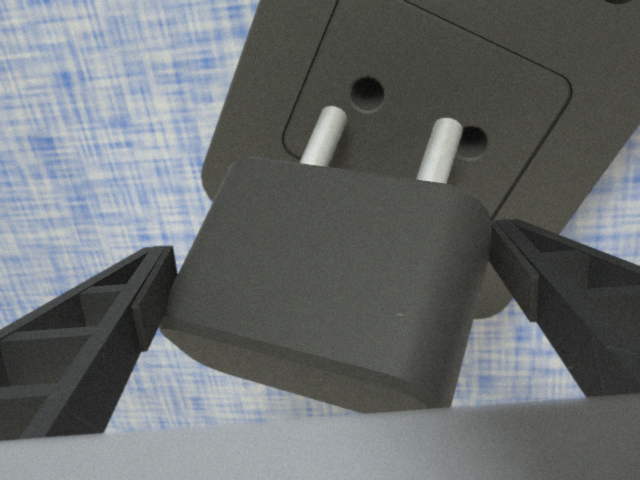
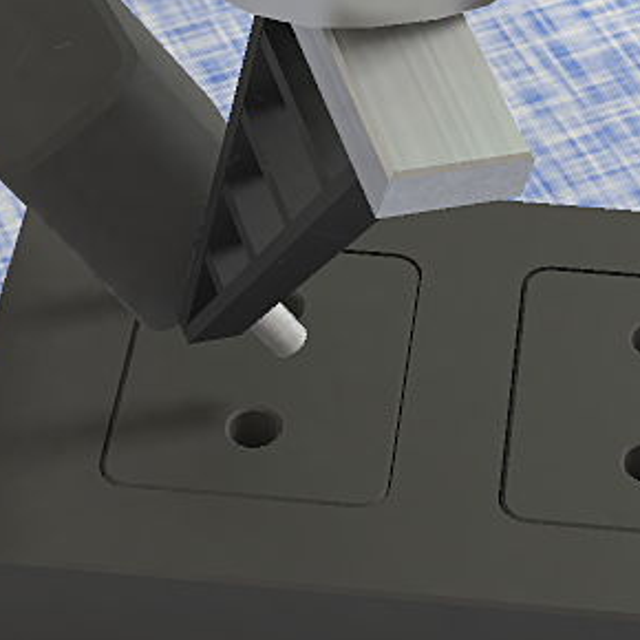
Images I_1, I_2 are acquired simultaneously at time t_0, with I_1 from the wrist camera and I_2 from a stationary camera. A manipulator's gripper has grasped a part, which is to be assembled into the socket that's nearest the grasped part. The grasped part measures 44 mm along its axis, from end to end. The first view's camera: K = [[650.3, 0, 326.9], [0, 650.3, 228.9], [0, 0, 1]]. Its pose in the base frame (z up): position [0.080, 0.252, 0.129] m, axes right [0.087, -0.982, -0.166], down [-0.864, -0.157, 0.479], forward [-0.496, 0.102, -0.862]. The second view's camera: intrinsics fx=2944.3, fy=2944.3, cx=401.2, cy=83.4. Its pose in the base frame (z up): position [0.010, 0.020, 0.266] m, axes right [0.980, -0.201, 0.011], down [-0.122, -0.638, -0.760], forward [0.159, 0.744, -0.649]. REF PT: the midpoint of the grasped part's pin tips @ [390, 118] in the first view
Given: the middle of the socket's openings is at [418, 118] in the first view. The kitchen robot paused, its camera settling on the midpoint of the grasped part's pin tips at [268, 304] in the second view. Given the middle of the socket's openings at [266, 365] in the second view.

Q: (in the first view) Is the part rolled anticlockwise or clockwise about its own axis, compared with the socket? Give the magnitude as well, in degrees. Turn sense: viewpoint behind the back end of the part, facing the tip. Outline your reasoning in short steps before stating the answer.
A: Across its tip, its midline runs from [324, 111] to [462, 126]
Matched to the socket, that would run from [323, 88] to [456, 148]
So it's rolled about 29° anticlockwise
Answer: anticlockwise, 29°
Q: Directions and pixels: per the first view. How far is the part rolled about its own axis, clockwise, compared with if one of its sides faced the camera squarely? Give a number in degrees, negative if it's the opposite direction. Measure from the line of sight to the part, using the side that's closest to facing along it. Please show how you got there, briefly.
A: Across its tip, its midline runs from [324, 111] to [462, 126]
Square to the camera, that would run from [322, 93] to [459, 143]
So it's rolled about 23° anticlockwise
Answer: -23
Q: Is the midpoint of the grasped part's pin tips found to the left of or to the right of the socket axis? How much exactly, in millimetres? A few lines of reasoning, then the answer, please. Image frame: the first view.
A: Tip at [390, 118], socket at [418, 118]
Gap along the axis ≈ 5.1 mm
Pushed straight in, it lands at [393, 108]
Its miss has a component of 27.3 px to the left
Scale that way ≈ 6.06 px/mm
Offset = 27.3 / 6.06 = 4.5 mm
Answer: left, 4.5 mm
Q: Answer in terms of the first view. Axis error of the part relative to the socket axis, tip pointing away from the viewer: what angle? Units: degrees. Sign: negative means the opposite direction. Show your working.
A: If it were straight, the part would be seen about 20° from end-on
It's seen about 54° from end-on
Its back end leans 54 - 20 = 34° away from the viewer, so its tip points toward the viewer
Answer: -34
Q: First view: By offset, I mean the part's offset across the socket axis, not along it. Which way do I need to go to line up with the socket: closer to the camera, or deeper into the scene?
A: Deeper into the scene.
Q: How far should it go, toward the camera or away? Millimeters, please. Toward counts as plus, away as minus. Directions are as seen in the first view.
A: -1.0 mm
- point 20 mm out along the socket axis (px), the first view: [412, 166]
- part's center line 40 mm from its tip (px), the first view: [304, 351]
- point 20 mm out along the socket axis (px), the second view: [262, 237]
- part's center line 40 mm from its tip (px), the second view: [51, 73]
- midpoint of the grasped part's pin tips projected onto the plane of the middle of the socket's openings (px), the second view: [269, 336]
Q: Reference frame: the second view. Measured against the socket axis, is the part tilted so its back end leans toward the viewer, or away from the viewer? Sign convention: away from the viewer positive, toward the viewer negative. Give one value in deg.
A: 4
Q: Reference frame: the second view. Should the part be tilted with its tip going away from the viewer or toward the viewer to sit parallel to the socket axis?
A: away
